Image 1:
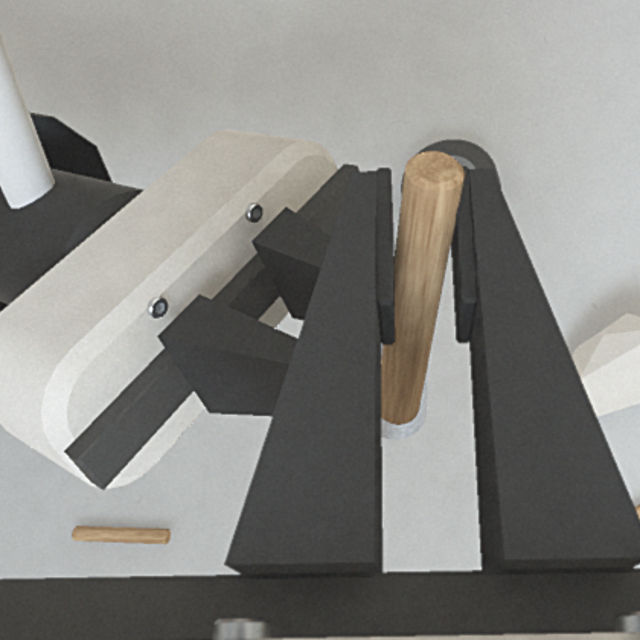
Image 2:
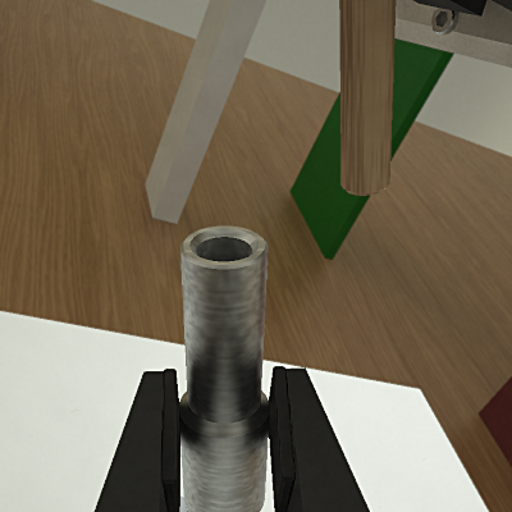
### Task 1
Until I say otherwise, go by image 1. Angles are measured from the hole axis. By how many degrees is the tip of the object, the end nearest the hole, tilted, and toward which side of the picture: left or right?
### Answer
6° to the left

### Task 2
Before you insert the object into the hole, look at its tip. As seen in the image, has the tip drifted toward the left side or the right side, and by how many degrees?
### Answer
The left side, 6 degrees

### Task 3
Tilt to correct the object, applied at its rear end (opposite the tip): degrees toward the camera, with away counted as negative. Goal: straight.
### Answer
3°

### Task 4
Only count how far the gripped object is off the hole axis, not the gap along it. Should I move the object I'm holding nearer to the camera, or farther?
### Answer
I should move it farther.

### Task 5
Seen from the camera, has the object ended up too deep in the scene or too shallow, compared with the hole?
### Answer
Too shallow
